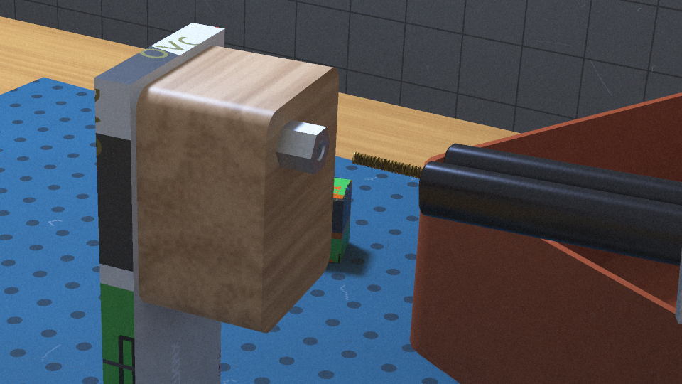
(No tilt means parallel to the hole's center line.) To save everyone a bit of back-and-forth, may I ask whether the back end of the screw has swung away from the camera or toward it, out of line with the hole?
Away

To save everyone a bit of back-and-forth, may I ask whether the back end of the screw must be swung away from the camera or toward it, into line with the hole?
Toward

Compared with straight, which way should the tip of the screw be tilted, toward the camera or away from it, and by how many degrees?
Away from the camera, 8°
